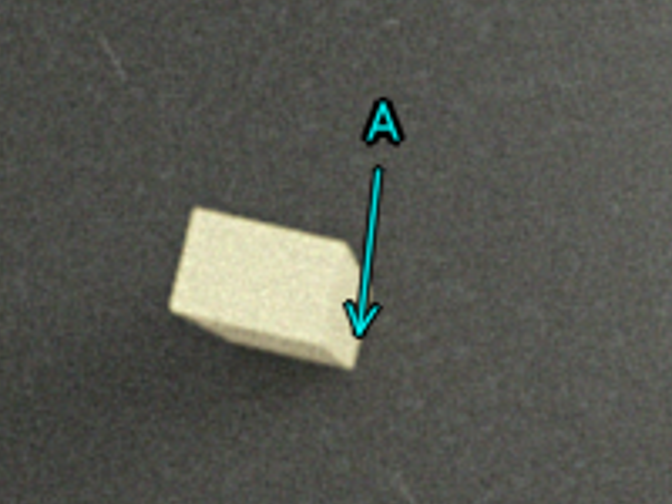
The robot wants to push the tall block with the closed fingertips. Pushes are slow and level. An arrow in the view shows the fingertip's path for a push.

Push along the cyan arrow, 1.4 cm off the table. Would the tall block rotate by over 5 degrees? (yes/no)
yes
